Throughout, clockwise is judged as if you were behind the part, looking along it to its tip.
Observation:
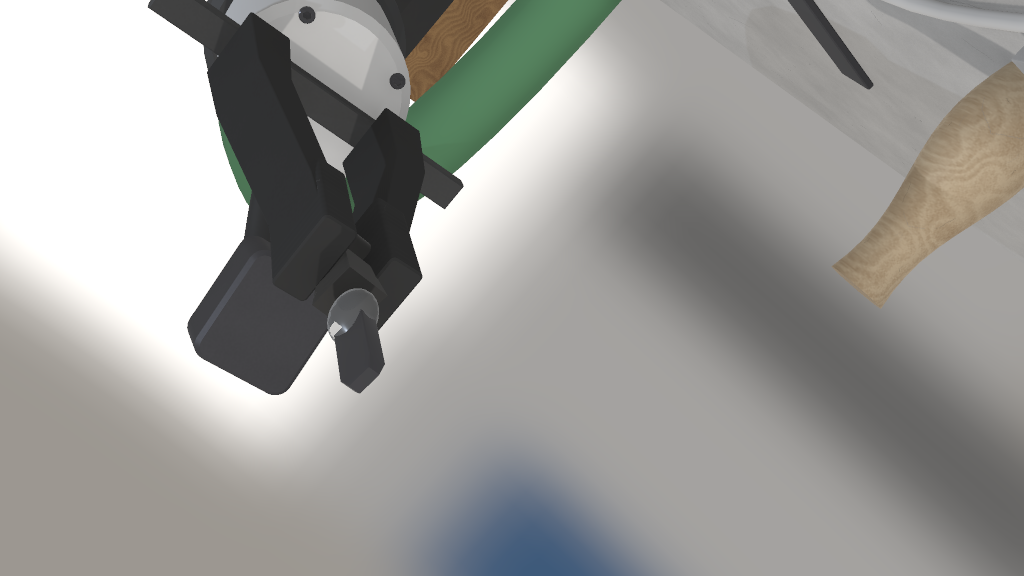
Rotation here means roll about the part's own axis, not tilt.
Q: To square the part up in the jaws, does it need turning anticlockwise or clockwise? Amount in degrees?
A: clockwise, 5.7°
